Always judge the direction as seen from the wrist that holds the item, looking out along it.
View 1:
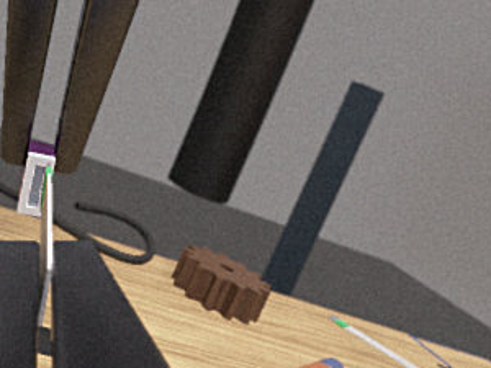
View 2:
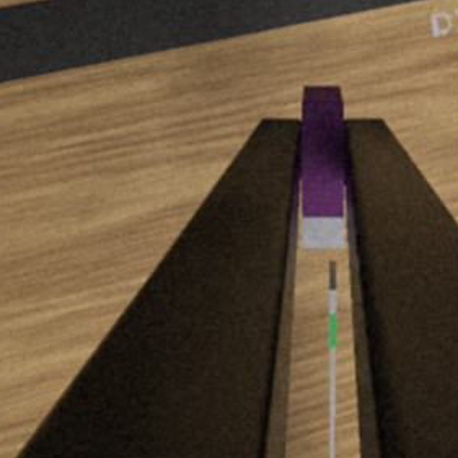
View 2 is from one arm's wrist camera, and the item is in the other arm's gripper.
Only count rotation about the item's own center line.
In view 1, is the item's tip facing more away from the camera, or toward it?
away
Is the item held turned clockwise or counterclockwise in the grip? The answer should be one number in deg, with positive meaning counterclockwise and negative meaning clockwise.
-9
